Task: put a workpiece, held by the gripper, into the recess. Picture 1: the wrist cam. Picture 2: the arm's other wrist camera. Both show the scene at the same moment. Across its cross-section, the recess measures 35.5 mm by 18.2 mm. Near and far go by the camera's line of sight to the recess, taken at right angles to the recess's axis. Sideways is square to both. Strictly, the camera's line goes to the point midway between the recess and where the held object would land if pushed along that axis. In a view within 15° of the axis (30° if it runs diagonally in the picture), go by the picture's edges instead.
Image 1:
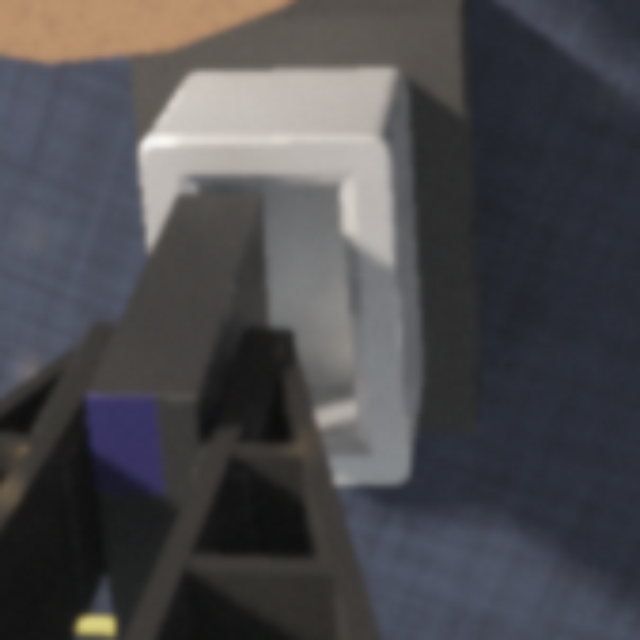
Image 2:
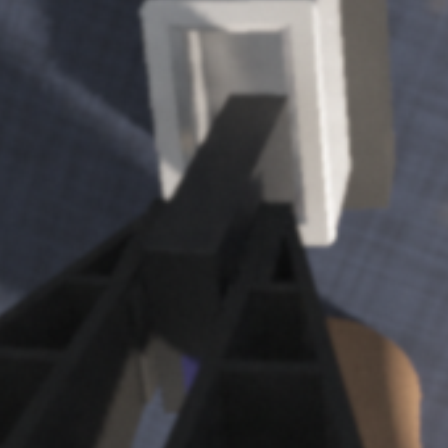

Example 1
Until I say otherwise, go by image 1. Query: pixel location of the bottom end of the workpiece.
(226, 297)
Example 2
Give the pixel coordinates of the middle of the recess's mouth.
(276, 319)
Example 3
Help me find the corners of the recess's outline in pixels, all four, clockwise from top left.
(194, 190), (338, 188), (356, 442), (219, 442)
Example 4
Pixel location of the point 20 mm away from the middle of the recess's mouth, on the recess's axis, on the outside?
(254, 388)
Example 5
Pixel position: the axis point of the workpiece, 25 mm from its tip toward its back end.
(197, 385)
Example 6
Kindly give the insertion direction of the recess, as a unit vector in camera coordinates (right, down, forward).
[-0.01, -0.23, 0.97]
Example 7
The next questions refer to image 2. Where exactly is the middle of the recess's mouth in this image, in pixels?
(238, 127)
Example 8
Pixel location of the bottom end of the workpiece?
(264, 165)
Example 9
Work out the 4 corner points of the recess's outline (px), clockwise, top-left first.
(179, 35), (280, 34), (295, 215), (199, 214)
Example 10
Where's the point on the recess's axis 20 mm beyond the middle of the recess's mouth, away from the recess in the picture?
(216, 175)
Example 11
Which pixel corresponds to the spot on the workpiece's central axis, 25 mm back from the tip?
(234, 232)
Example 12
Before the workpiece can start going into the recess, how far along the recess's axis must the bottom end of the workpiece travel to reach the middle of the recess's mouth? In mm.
5.0 mm
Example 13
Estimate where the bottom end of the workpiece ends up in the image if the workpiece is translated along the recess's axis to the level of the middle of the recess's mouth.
(269, 153)
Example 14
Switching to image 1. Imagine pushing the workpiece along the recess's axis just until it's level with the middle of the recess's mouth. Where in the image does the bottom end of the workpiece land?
(232, 282)
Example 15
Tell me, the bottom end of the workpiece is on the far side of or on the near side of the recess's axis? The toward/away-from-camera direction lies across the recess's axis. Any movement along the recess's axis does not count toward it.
Near side
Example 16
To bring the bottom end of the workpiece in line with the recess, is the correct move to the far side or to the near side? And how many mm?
Far side, 2.7 mm
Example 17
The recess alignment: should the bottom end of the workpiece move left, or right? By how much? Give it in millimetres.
Right, 6.9 mm
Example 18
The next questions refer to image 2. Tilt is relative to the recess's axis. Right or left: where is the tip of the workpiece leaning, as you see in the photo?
right
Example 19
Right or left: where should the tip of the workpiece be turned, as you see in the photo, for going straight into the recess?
left
